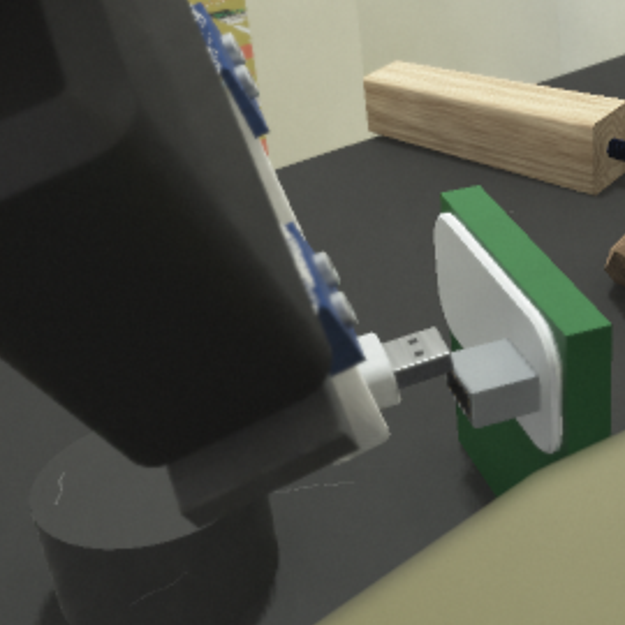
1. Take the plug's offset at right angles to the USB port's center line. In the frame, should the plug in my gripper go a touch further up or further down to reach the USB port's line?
down

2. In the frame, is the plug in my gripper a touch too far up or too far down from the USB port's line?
up

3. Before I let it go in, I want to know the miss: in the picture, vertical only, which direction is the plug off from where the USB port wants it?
Up

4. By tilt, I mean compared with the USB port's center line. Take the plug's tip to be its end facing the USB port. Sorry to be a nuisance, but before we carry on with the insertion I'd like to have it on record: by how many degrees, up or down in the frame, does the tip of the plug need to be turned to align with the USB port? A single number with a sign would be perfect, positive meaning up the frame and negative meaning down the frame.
-4°

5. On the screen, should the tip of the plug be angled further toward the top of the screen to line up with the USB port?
No

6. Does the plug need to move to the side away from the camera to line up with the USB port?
Yes

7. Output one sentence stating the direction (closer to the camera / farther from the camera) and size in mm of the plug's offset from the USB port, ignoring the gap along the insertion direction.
The plug is 7.9 mm closer to the camera.

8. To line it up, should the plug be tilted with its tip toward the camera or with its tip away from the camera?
Tilt it 9° with its tip away from the camera.
